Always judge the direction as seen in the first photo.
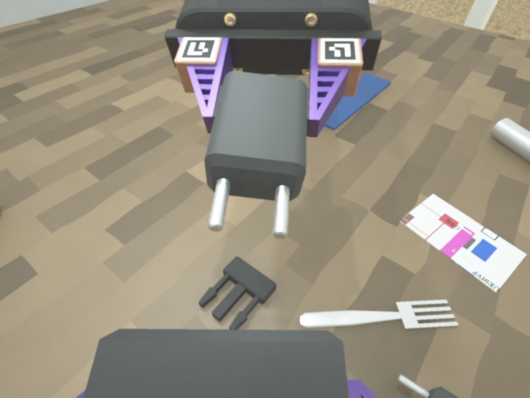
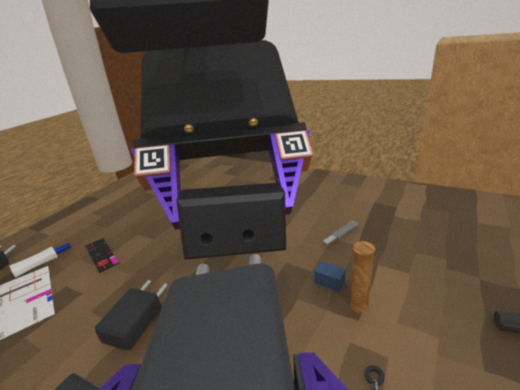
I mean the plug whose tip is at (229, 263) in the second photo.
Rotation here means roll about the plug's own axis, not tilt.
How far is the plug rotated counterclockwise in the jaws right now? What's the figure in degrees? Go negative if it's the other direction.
-8
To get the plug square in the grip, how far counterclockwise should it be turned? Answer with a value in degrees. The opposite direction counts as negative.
8
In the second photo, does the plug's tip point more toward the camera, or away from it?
Away
